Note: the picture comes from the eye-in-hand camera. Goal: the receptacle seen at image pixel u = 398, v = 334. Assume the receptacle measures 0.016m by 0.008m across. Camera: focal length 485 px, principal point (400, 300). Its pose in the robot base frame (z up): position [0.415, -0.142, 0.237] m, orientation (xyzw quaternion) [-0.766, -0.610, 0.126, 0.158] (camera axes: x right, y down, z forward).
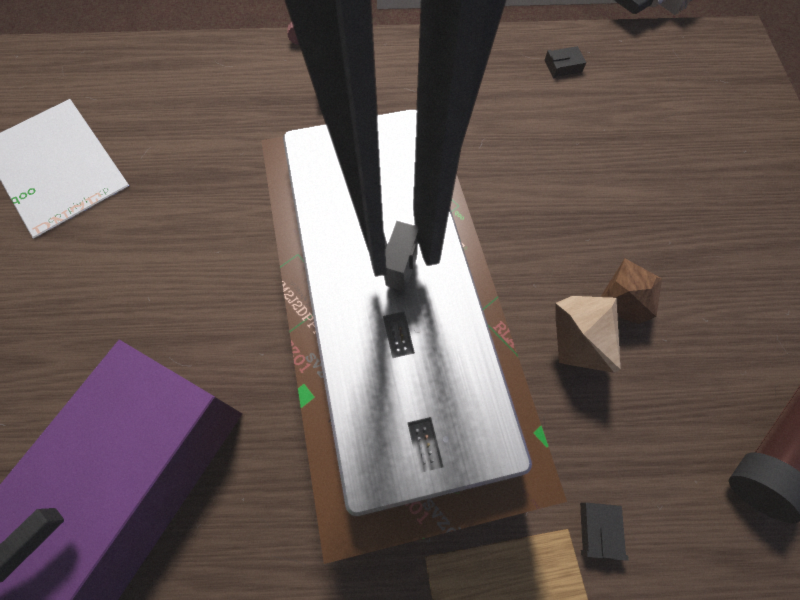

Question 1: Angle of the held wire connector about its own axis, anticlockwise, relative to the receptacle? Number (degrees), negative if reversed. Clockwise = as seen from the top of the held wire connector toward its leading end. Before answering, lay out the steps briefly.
Across its leading end, its midline runs from (392, 267) to (411, 272)
Matched to the receptacle, that would run from (391, 272) to (412, 267)
So it's rolled about 31° clockwise
Answer: -31
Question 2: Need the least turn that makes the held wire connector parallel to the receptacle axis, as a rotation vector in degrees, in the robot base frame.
[-3, -5, 0]
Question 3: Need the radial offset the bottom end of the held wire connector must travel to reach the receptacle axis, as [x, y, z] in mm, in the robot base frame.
[23.1, -6.5, 0.0]
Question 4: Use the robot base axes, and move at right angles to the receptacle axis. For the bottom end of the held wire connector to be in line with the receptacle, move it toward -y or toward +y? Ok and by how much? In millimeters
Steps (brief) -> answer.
Move to the right ≈ -1.2 mm, along [0.23, 0.97, 0.00]
Move away from the viewer ≈ -23.9 mm, along [-0.97, 0.23, 0.00]
y: -1.2 × 0.97 + -23.9 × 0.23 = -6.7 mm
Answer: -y, 6.7 mm
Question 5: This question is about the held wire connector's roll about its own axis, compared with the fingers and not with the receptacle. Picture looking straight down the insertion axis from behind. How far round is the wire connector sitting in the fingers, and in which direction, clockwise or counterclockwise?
31° clockwise
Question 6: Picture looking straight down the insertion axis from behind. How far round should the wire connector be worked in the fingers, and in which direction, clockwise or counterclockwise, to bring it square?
31° counterclockwise
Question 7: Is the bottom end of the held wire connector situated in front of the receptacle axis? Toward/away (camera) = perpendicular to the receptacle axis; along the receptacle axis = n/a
no
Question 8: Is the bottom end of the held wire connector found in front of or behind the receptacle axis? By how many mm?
behind, 23.9 mm
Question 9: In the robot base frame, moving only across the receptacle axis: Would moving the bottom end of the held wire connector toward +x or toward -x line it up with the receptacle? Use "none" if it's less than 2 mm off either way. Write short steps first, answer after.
Move to the right ≈ -1.2 mm, along [0.23, 0.97, 0.00]
Move away from the viewer ≈ -23.9 mm, along [-0.97, 0.23, 0.00]
x: -1.2 × 0.23 + -23.9 × -0.97 = 22.9 mm
Answer: +x
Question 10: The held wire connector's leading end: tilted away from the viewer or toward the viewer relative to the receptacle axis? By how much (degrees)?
away, 5 degrees
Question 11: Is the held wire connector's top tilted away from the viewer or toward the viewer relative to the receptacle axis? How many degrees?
toward, 5 degrees
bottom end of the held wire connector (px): (401, 270)
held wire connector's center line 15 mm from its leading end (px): (400, 253)
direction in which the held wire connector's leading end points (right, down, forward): [0.04, 0.31, 0.95]
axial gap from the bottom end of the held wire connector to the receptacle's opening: 2.2 mm
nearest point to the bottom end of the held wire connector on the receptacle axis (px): (398, 332)
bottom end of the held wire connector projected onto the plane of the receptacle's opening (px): (401, 272)
